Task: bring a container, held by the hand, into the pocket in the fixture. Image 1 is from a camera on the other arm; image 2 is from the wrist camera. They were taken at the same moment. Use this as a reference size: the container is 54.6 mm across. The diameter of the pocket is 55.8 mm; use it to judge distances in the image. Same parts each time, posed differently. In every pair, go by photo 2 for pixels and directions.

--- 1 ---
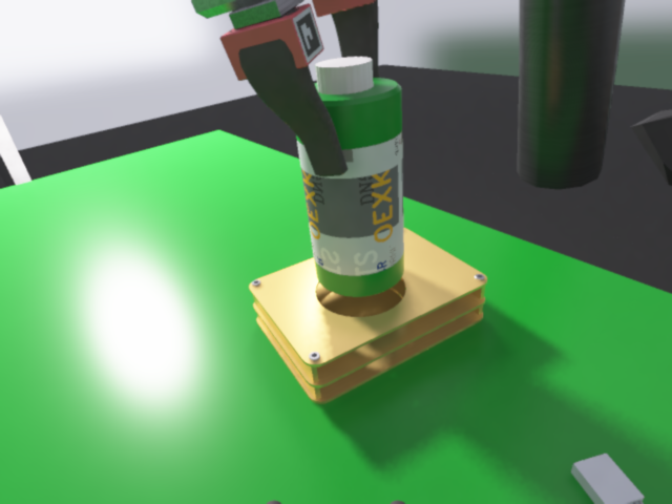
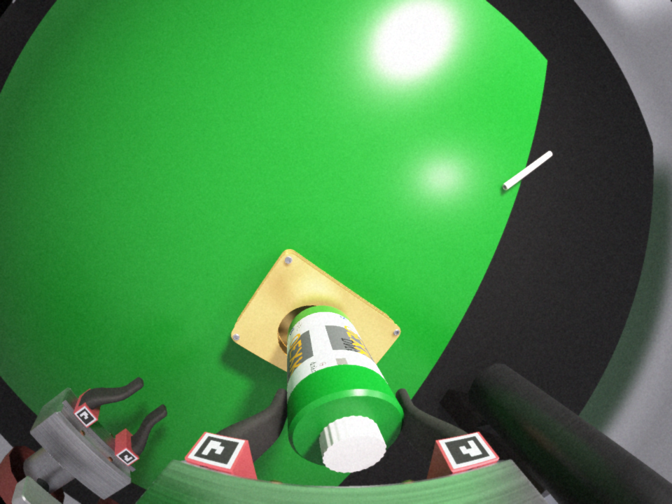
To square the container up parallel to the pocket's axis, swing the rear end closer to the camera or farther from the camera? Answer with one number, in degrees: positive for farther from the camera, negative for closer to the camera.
1
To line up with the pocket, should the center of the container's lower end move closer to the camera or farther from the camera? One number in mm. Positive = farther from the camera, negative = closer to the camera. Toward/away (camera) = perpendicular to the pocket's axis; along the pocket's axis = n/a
1.3
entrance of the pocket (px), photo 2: (310, 336)

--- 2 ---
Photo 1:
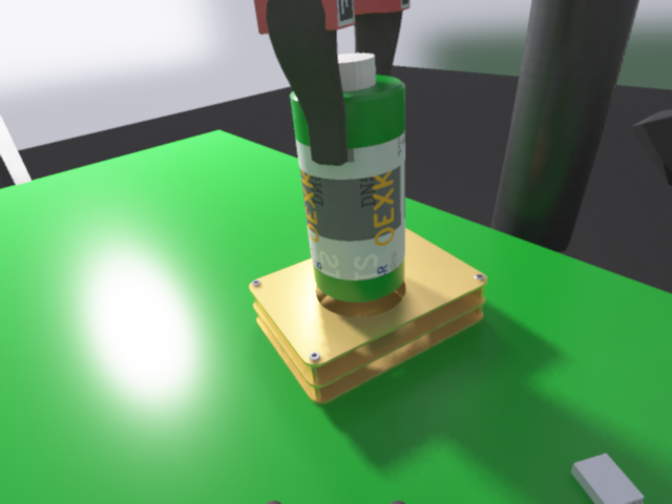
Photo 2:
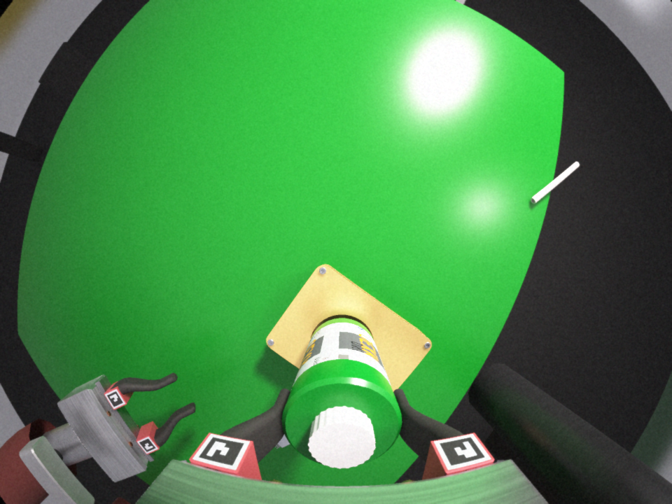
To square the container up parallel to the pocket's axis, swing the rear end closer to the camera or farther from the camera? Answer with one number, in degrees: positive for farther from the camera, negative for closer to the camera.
0
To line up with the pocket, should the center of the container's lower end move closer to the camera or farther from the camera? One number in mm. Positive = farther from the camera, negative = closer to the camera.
0.0
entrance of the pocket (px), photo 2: (341, 345)

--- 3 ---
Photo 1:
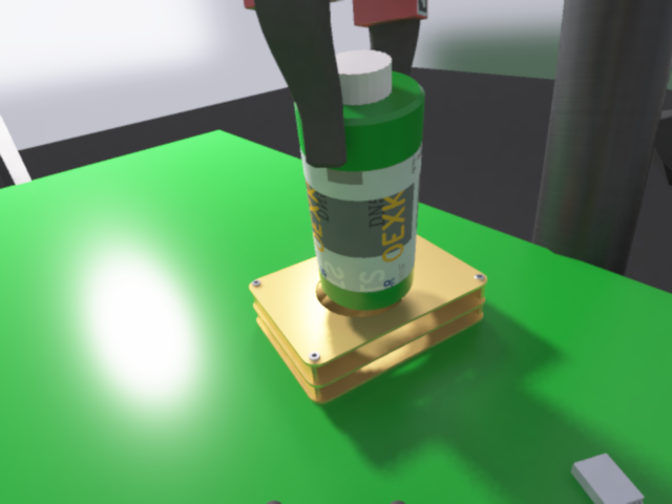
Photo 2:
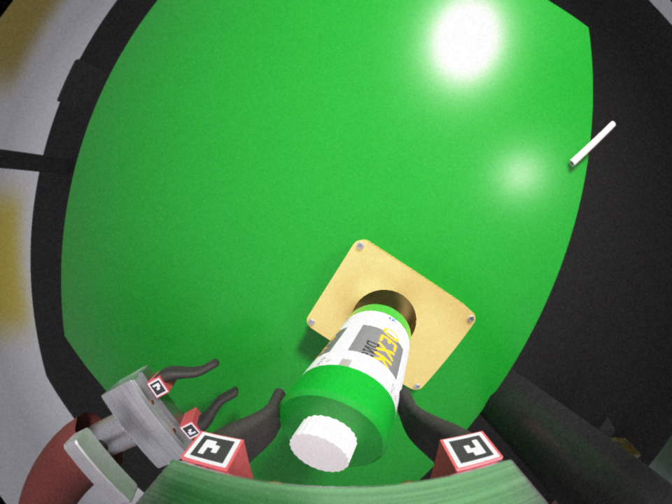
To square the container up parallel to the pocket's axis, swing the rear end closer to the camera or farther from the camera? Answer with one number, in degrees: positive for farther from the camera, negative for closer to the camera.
-5
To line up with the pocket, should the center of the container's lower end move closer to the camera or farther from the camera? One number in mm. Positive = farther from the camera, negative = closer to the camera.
-6.9
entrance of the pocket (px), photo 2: (383, 321)

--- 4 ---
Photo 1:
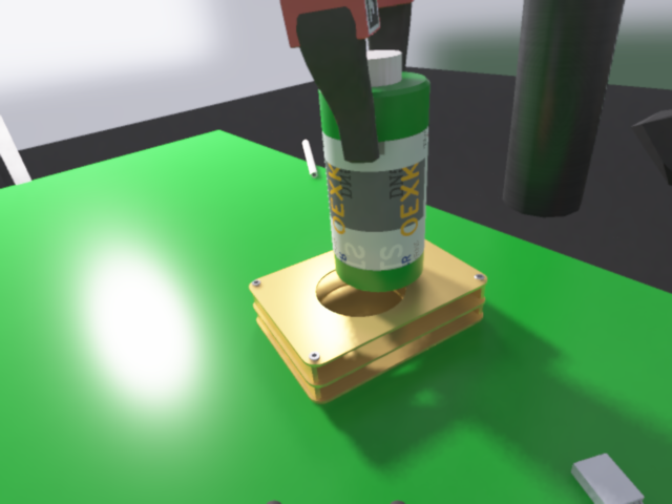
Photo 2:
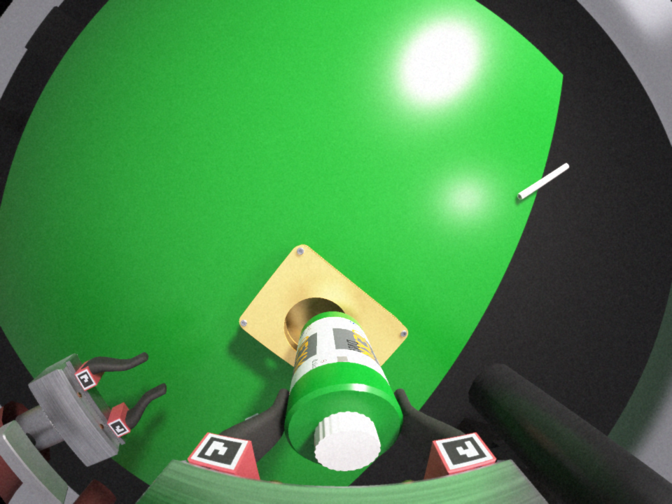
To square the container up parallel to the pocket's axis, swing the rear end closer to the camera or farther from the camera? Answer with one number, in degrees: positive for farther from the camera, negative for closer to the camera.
0
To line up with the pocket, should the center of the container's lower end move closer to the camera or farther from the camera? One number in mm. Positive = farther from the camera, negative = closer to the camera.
-9.1
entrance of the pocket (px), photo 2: (316, 329)

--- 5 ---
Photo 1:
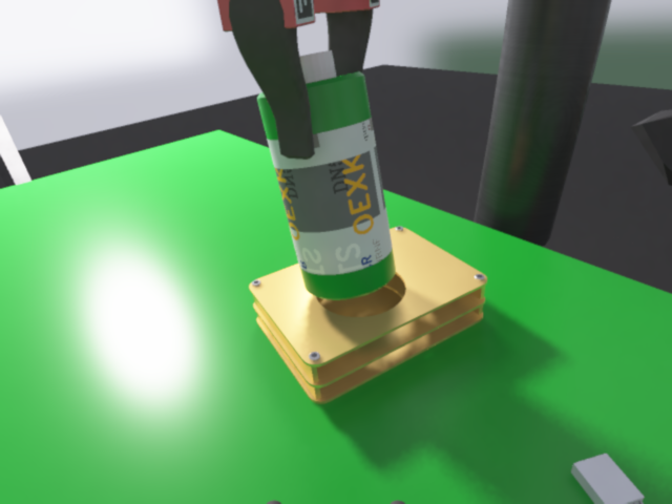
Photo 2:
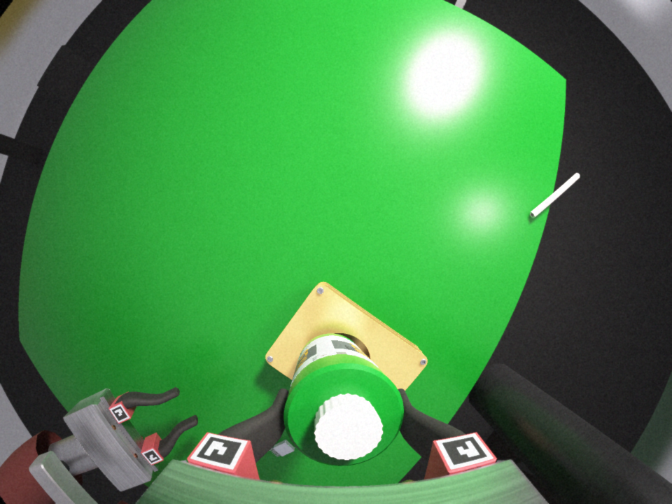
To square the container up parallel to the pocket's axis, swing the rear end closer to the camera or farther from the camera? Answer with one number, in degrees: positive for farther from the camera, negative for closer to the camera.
10
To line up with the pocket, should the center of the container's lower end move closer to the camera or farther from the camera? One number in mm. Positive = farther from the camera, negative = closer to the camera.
2.3
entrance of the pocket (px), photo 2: (339, 362)

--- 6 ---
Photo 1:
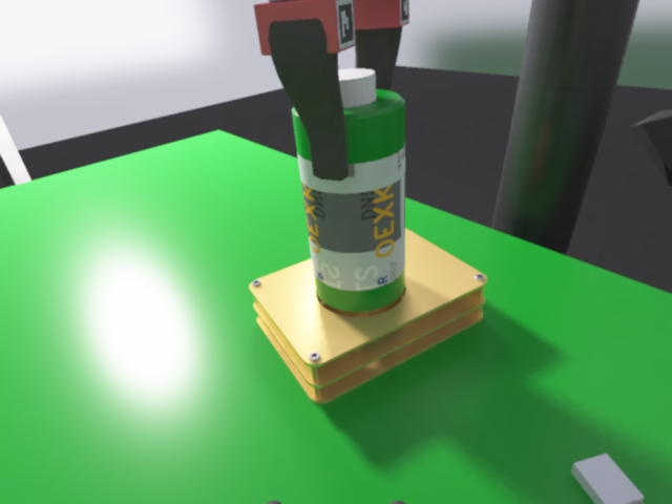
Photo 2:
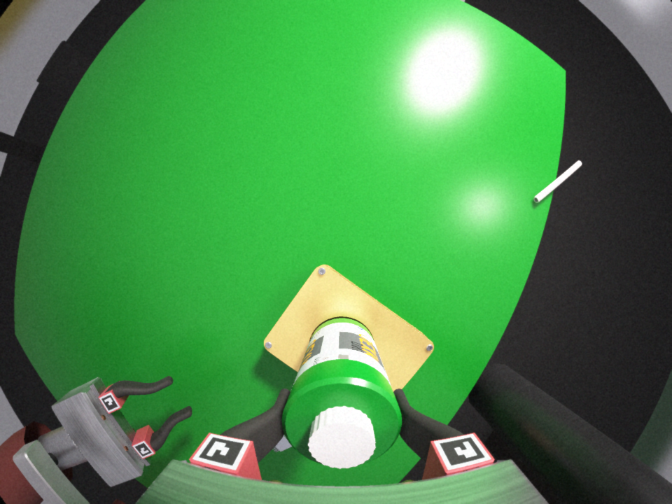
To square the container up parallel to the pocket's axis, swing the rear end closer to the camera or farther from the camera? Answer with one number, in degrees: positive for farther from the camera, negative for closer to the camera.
0
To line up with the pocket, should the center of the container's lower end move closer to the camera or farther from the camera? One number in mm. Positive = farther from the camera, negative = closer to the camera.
0.0
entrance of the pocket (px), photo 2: (341, 348)
